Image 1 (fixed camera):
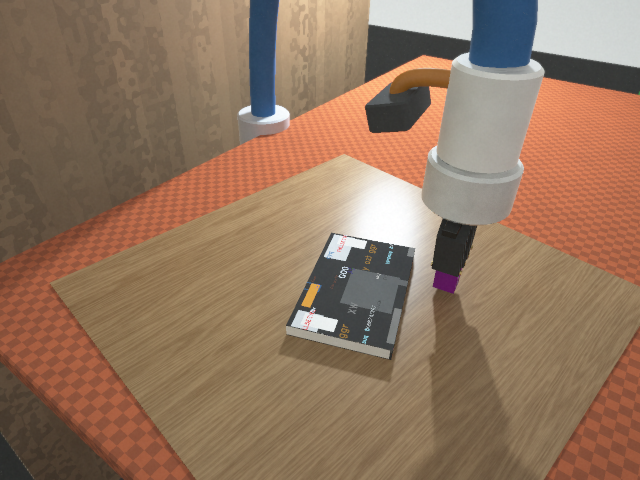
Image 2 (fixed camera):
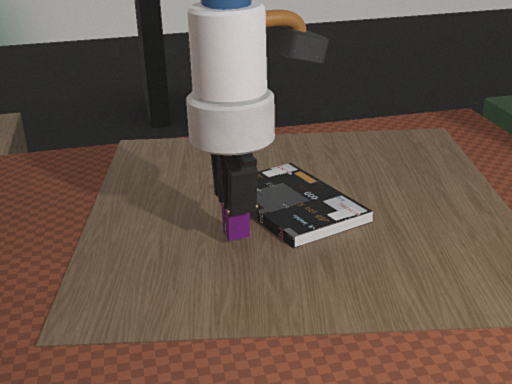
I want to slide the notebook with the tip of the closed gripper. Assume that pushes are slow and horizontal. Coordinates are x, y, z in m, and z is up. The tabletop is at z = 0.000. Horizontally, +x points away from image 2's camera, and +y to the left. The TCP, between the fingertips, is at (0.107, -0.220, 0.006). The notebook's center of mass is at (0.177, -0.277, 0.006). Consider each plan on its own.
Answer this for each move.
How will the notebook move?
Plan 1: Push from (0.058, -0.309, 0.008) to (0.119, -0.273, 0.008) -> It slides, and turns clockwise by about 10° (seen from above).
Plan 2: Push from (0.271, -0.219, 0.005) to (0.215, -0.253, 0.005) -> It slides along with almost no turn.
